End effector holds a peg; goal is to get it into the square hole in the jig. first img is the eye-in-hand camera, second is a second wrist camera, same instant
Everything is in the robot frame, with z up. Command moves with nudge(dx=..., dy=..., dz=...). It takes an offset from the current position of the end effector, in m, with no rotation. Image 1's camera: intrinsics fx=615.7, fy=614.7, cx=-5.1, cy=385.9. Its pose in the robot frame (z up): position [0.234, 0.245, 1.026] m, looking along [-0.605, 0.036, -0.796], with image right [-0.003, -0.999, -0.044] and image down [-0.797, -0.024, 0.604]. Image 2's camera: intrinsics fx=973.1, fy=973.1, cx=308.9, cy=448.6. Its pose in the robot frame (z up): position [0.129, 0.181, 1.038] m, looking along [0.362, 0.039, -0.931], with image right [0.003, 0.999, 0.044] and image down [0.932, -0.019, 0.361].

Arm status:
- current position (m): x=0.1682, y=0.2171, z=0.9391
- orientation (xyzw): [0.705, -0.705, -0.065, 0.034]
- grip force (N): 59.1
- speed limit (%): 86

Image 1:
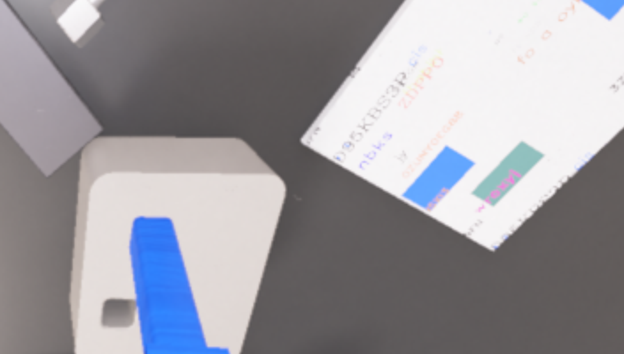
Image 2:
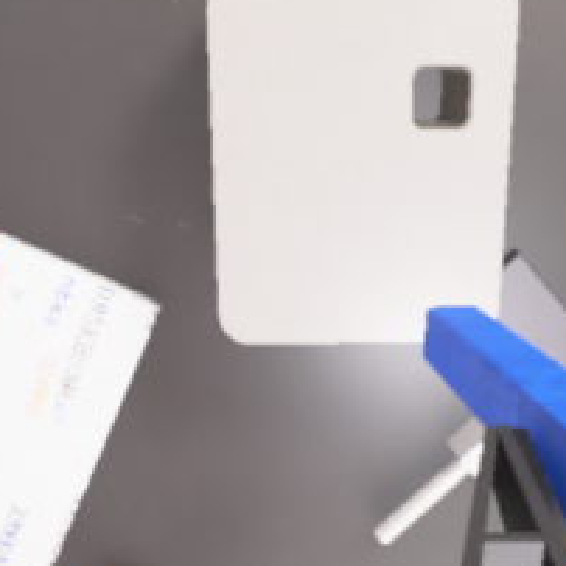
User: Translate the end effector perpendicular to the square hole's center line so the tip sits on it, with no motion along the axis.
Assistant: nudge(dx=-0.0371, dy=0.0006, dz=0.0000)
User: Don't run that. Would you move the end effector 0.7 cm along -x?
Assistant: nudge(dx=-0.0070, dy=0.0000, dz=0.0000)
